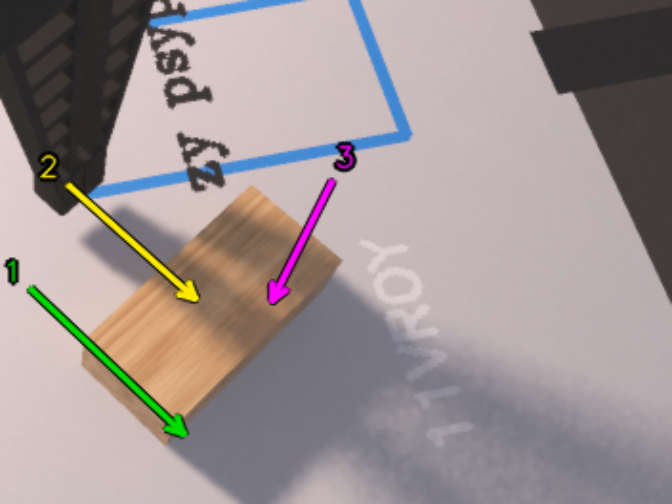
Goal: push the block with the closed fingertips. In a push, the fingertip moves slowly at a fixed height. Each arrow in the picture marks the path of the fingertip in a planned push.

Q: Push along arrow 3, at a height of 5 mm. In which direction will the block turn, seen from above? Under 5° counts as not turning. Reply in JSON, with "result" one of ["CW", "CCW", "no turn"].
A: {"result": "CW"}
